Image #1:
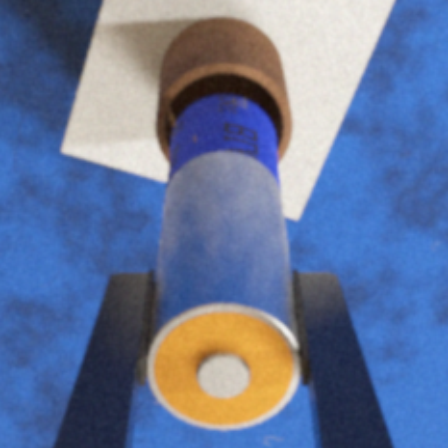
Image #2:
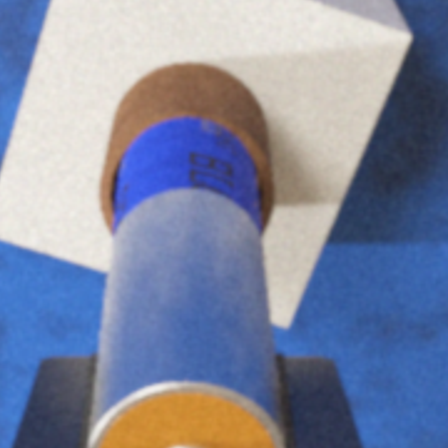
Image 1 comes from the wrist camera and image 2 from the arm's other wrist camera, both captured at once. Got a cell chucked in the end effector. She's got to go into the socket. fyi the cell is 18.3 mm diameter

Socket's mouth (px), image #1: (224, 128)
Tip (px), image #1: (223, 143)
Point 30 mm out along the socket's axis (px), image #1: (227, 216)
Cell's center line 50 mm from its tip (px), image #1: (223, 300)
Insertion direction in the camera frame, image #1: [-0.02, -0.51, 0.86]
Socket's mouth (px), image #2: (186, 196)
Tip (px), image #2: (187, 180)
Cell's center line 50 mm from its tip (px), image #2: (187, 380)
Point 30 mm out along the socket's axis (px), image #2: (182, 295)
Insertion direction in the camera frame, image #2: [0.02, -0.44, 0.90]
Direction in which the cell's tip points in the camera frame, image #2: [0.00, -0.48, 0.88]
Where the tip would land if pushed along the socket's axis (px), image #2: (187, 178)
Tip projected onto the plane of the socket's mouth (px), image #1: (223, 142)
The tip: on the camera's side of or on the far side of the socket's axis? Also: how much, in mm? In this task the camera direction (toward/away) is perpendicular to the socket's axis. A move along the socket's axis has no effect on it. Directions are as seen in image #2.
Camera's side, 2.6 mm
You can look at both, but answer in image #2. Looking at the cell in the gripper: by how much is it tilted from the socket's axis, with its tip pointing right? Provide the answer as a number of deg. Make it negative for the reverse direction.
-1
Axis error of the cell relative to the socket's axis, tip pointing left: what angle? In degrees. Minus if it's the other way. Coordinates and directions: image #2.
1
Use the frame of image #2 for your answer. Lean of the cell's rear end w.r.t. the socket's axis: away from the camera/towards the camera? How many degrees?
Away, 2°
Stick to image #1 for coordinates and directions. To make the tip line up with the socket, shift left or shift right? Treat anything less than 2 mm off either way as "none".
none
